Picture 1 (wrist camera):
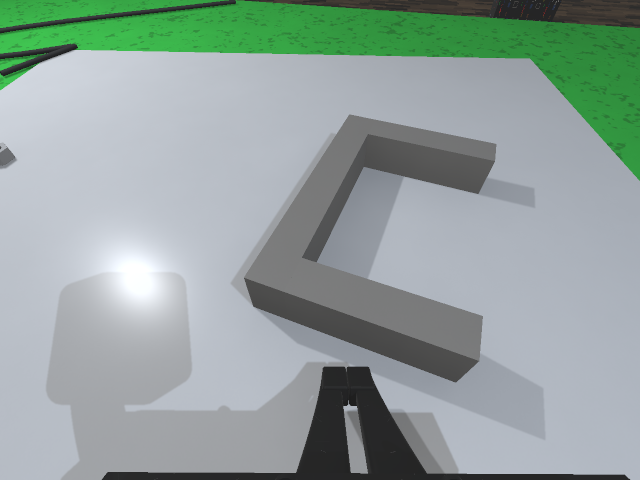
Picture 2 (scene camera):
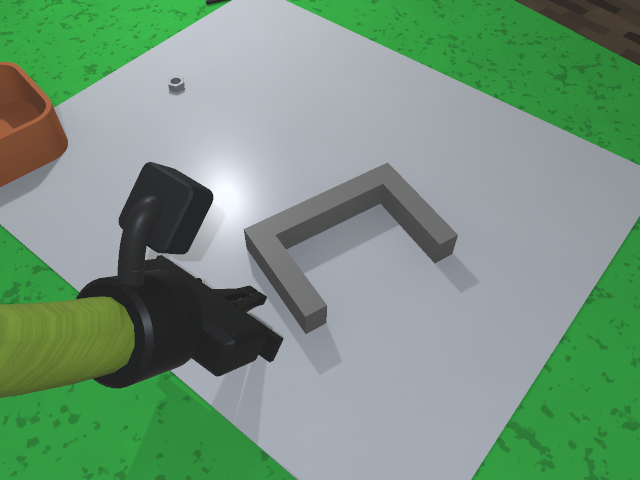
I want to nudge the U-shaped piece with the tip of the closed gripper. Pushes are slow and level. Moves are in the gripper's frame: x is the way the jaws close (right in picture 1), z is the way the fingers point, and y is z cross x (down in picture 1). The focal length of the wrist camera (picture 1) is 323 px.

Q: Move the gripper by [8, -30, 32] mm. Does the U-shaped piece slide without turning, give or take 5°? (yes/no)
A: yes

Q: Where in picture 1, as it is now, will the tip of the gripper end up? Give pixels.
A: [359, 279]

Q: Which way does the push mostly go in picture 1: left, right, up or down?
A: up

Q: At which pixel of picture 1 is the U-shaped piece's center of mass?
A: [365, 209]

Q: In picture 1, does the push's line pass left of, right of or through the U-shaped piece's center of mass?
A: Through it
